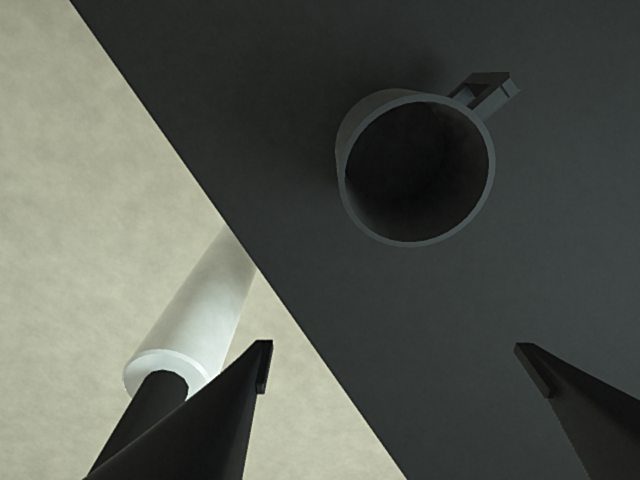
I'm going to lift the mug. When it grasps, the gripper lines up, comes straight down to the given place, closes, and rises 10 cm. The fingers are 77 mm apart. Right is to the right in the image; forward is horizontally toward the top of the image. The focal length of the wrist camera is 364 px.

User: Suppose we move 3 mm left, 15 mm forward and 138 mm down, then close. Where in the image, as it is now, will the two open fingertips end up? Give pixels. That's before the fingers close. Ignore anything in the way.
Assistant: [295, 182] and [414, 183]

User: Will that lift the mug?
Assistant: Yes.

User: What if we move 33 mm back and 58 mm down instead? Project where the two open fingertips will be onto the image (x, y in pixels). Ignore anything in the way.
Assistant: [292, 318] and [445, 320]

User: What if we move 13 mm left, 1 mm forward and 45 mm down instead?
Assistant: [258, 271] and [436, 273]

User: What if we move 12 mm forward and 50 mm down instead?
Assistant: [287, 243] and [465, 245]

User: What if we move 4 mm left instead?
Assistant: [262, 343] and [502, 346]
